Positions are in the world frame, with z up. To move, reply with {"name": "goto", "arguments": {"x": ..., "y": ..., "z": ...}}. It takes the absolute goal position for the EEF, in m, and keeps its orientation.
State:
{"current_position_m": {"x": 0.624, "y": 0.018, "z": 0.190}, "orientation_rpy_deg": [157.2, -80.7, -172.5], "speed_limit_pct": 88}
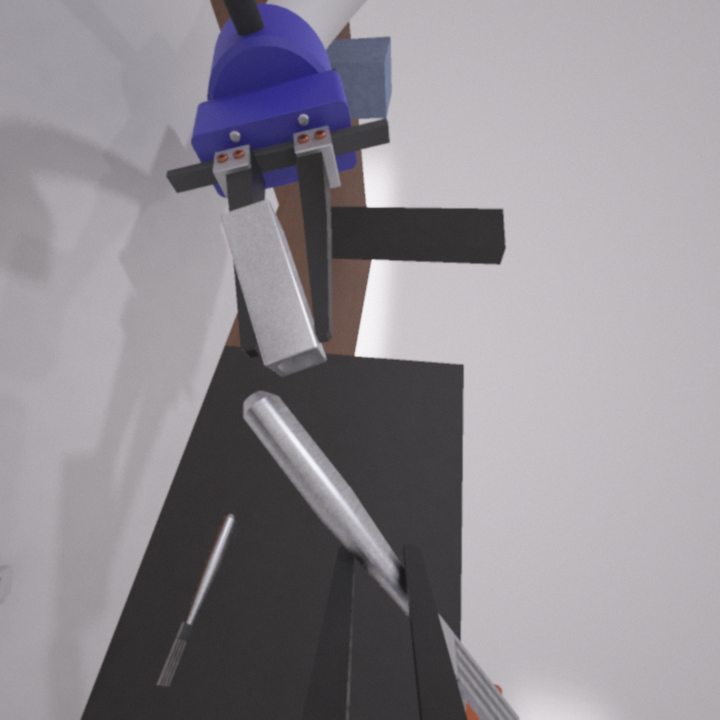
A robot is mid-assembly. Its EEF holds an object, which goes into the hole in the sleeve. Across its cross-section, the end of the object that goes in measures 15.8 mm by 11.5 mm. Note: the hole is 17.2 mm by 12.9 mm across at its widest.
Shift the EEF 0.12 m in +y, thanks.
{"name": "goto", "arguments": {"x": 0.624, "y": 0.138, "z": 0.190}}
